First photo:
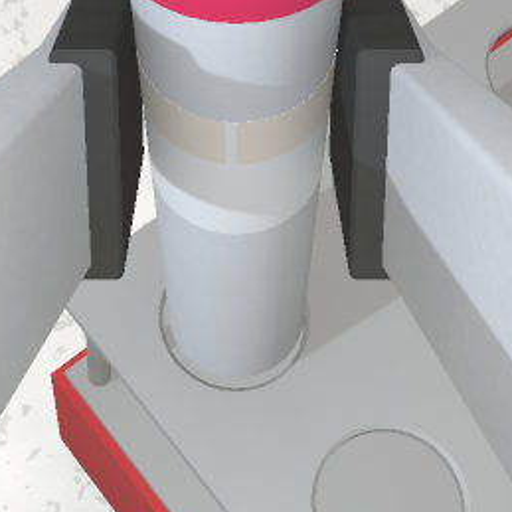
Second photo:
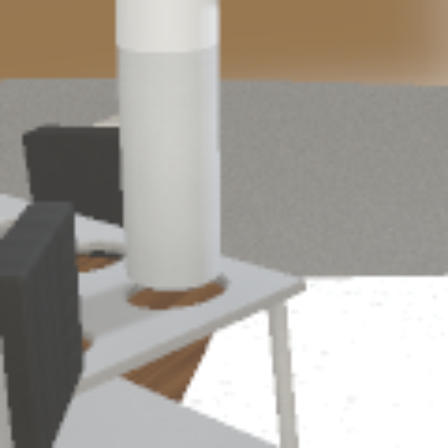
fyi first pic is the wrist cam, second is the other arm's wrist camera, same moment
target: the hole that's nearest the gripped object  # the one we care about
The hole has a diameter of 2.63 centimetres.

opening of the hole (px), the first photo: (234, 315)
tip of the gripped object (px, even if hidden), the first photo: (236, 314)
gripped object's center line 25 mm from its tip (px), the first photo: (236, 258)
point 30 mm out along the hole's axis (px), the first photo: (250, 258)
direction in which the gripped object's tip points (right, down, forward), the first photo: [0.00, 0.52, 0.85]
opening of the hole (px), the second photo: (175, 287)
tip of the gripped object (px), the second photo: (173, 273)
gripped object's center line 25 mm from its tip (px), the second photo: (170, 181)
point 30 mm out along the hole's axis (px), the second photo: (161, 175)
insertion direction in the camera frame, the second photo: [0.08, 0.92, 0.39]
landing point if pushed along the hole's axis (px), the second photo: (175, 286)
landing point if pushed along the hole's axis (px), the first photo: (234, 321)
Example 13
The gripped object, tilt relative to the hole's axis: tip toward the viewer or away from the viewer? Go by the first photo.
toward
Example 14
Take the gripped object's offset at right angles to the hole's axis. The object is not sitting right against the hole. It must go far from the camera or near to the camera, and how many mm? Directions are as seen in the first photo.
Far from the camera, by 1 mm.
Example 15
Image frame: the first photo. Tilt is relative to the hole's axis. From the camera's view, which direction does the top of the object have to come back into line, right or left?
Right
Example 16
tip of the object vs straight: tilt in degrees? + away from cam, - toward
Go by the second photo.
+4°
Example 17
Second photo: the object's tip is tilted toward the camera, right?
no
